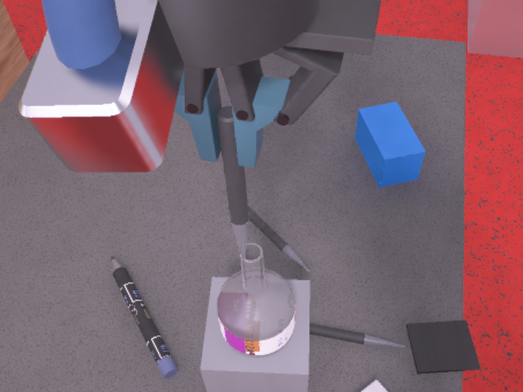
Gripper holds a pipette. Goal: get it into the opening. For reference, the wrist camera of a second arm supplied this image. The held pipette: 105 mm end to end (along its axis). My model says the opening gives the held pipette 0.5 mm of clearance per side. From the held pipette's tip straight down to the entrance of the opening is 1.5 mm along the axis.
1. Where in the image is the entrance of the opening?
(251, 252)

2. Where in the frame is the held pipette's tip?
(243, 257)

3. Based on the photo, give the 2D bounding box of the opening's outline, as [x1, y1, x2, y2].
[242, 244, 260, 260]

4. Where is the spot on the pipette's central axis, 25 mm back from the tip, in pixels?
(240, 230)

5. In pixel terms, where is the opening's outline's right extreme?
(260, 251)

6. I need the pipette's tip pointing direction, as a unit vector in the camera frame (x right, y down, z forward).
[0.05, 0.60, 0.80]

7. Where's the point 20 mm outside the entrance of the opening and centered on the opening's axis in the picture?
(249, 230)

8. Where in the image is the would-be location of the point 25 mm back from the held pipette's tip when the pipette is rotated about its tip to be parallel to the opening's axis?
(240, 230)

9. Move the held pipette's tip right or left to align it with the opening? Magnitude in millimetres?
4 mm right

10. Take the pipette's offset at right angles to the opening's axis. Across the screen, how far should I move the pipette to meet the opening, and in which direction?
4 mm to the right

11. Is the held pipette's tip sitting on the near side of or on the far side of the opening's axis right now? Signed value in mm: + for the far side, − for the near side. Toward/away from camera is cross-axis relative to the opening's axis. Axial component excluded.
-4

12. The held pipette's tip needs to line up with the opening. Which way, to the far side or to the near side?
Far side
